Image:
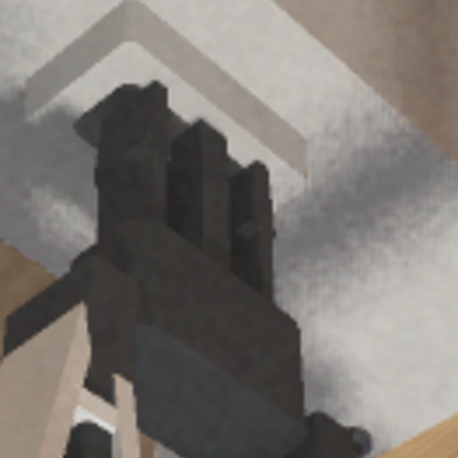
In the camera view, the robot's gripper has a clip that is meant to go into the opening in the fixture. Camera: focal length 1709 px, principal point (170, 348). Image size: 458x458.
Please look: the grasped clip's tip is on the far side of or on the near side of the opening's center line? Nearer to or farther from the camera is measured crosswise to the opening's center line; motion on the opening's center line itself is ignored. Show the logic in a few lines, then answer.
Tip at (185, 145), opening at (167, 156)
Gap along the axis ≈ 0.2 mm
Pushed straight in, it lands at (185, 144)
Its miss has a component of 12.0 px to the near side
Scale that way ≈ 7.8 px/mm
Offset = 12.0 / 7.8 = 1.5 mm
So: near side
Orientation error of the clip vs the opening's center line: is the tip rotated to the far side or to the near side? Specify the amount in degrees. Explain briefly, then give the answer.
If it were straight, the clip would be seen about 41° from end-on
It's seen about 42° from end-on
Its back end leans 42 - 41 = 1° to the far side, so its tip points to the near side
So: 1 degree to the near side
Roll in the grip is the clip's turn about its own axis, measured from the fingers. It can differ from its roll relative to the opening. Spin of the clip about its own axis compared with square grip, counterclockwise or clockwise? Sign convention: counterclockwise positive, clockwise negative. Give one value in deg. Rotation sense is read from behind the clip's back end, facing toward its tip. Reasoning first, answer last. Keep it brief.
Across its tip, its midline runs from (158, 165) to (214, 124)
Square in the fingers, that would run from (158, 165) to (214, 124)
So it's rolled about 0°
So: 0
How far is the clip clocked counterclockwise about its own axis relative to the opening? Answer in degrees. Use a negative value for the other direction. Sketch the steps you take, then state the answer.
Across its tip, its midline runs from (158, 165) to (214, 124)
Matched to the opening, that would run from (158, 165) to (214, 124)
So it's rolled about 0°
So: 0
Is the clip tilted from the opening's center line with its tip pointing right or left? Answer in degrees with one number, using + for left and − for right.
0
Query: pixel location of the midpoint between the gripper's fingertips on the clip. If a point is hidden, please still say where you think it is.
(186, 376)
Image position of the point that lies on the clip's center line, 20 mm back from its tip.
(186, 296)
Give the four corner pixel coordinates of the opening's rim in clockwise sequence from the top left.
(66, 127), (130, 77), (265, 183), (201, 228)
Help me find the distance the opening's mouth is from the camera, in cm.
16.6 cm
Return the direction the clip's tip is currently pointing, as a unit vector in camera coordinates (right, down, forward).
[0.00, -0.75, 0.67]
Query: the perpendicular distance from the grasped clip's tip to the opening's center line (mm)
2.3
